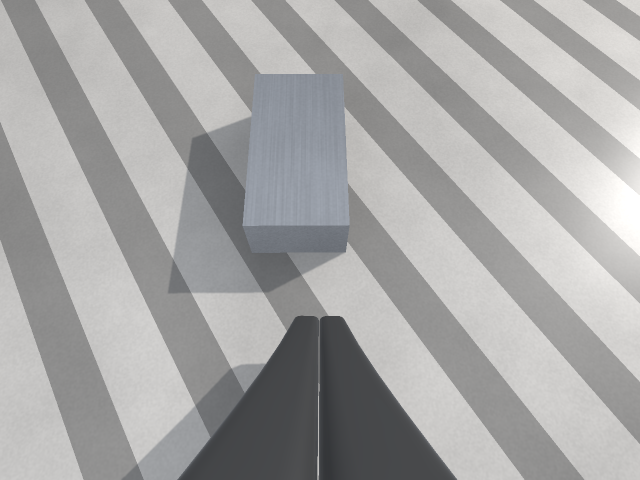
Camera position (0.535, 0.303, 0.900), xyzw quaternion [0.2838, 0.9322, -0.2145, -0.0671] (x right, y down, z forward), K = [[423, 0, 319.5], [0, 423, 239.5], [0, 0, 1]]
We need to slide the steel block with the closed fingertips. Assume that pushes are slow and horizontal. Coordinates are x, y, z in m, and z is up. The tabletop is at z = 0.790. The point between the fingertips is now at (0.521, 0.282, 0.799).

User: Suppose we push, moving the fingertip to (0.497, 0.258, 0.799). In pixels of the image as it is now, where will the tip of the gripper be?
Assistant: (342, 206)

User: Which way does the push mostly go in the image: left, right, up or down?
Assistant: up

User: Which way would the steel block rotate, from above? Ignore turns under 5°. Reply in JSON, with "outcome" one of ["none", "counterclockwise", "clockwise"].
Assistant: {"outcome": "counterclockwise"}
